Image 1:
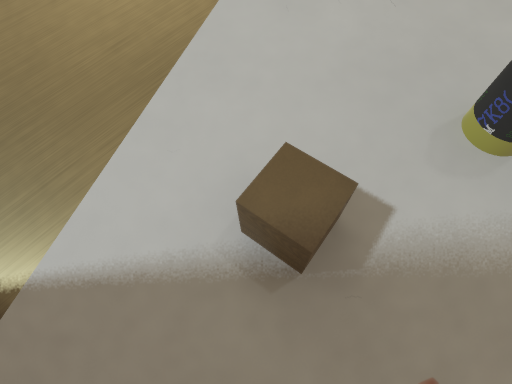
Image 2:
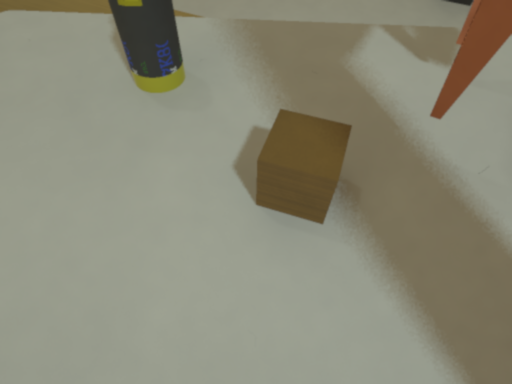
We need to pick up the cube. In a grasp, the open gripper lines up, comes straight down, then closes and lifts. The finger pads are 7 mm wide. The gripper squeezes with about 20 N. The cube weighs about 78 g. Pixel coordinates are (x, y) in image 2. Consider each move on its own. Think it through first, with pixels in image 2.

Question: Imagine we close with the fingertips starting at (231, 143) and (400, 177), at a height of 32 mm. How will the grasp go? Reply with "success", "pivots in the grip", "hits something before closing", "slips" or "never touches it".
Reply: Way in: clear.
The fingers overlap it by 12 mm from their tips.
Width at the pads: 44 mm
Once gripped, the pads press on it head-on.
Weight: about 78 g
Center of mass: (301, 167), 2 mm horizontally from the middle of where it's gripped
The pads can hold that.
Answer: success

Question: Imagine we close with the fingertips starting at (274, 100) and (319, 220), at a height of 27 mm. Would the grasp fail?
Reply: Way in: clear.
The fingers overlap it by 17 mm from their tips.
Width at the pads: 54 mm
Once gripped, the pads press on it about 25° from head-on.
Weight: about 78 g
Center of mass: (301, 167), 4 mm horizontally from the middle of where it's gripped
The pads can hold that.
Answer: No.

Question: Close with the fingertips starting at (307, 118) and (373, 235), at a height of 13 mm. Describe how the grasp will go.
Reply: Way in: clear.
The fingers overlap it by 31 mm from their tips.
They meet a corner or a slope.
That's too steep for friction to hold.
Answer: It slips out as the fingers close.

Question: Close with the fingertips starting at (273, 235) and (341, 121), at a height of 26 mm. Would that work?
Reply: Way in: clear.
The fingers overlap it by 18 mm from their tips.
Width at the pads: 45 mm
Once gripped, the pads press on it about 5° from head-on.
Weight: about 78 g
Center of mass: (301, 167), 8 mm horizontally from the middle of where it's gripped
The pads can hold that.
Answer: Yes

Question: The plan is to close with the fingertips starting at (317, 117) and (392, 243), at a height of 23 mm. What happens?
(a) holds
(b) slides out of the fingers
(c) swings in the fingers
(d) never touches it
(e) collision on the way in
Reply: Way in: clear.
The fingers overlap it by 21 mm from their tips.
They meet a corner or a slope.
That's too steep for friction to hold.
Answer: b
